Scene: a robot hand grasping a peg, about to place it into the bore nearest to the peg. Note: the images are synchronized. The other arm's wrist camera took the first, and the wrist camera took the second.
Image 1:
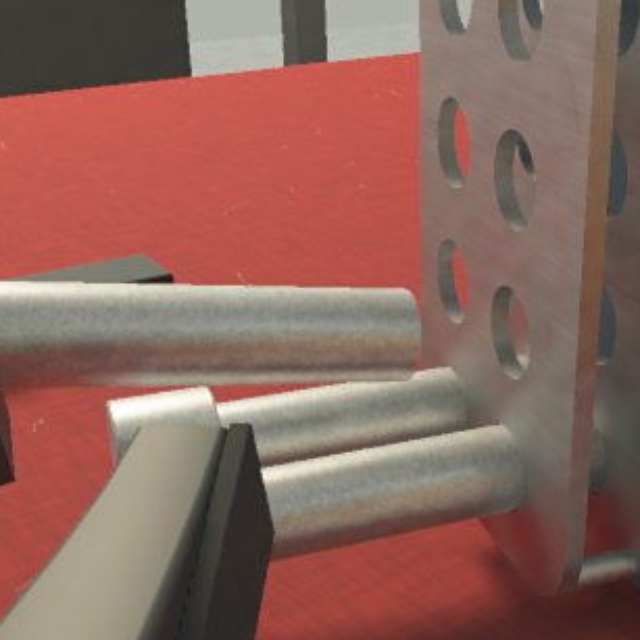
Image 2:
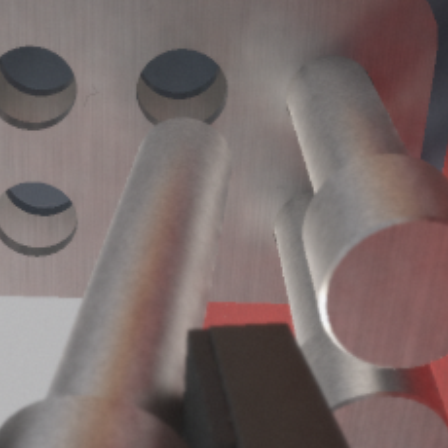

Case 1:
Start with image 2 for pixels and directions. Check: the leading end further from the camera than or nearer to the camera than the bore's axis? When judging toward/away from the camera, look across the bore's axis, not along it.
further
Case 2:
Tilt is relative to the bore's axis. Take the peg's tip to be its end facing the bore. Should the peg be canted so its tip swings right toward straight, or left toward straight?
Left
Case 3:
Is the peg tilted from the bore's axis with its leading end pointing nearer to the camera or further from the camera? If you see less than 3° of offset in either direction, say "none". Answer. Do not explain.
none
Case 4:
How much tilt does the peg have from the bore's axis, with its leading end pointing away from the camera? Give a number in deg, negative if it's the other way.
1
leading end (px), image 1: [404, 335]
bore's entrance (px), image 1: [509, 332]
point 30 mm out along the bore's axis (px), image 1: [333, 358]
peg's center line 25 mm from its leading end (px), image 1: [252, 335]
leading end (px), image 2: [185, 161]
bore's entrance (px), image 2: [182, 92]
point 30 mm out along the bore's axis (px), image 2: [188, 169]
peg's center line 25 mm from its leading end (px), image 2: [163, 238]
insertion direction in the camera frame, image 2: [0.05, -0.55, 0.83]
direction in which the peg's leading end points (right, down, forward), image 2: [0.20, -0.54, 0.82]
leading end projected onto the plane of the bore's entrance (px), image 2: [181, 119]
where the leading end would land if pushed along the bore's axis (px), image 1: [496, 321]
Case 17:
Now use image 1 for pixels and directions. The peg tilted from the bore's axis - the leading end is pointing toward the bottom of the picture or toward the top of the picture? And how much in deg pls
8° down
